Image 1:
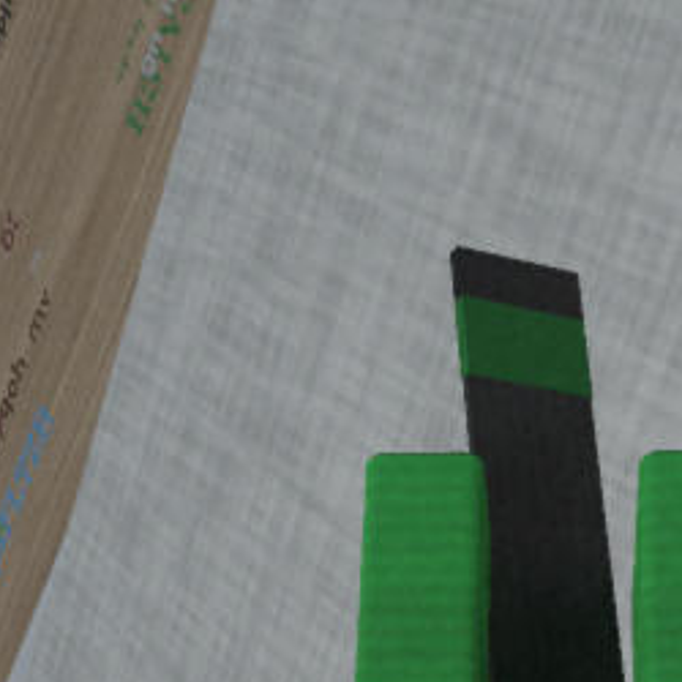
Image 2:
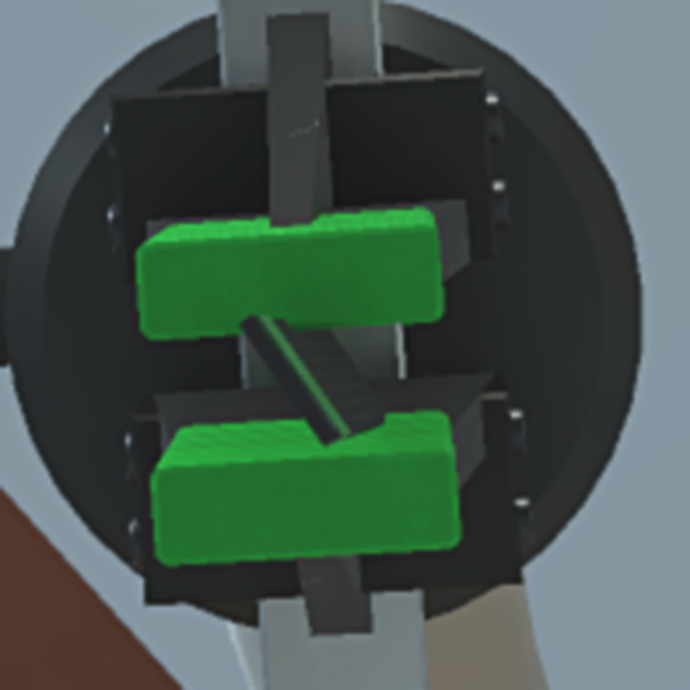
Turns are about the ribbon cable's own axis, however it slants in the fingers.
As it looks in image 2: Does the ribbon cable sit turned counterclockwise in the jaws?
Yes
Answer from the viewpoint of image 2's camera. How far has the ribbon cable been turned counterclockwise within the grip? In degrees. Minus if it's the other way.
32
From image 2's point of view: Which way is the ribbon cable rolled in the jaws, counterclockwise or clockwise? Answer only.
Counterclockwise
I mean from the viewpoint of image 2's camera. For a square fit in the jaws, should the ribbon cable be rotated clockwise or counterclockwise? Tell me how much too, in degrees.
Clockwise, 32°
